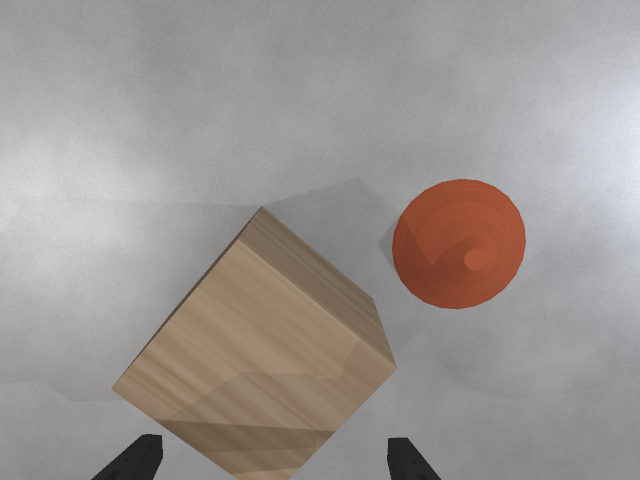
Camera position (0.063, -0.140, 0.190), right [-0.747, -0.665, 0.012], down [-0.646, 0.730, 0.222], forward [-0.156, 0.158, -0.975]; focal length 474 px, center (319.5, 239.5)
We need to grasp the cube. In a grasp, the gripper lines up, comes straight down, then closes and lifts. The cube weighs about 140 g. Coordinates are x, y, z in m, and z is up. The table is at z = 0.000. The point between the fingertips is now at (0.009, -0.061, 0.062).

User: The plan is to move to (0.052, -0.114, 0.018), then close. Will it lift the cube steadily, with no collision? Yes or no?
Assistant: No

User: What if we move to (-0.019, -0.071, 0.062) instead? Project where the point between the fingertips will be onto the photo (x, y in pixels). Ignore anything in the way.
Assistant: (364, 478)

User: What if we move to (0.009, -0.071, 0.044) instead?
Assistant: (299, 392)

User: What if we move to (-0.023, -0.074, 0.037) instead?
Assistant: (371, 430)

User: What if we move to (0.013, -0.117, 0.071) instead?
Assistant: (397, 324)
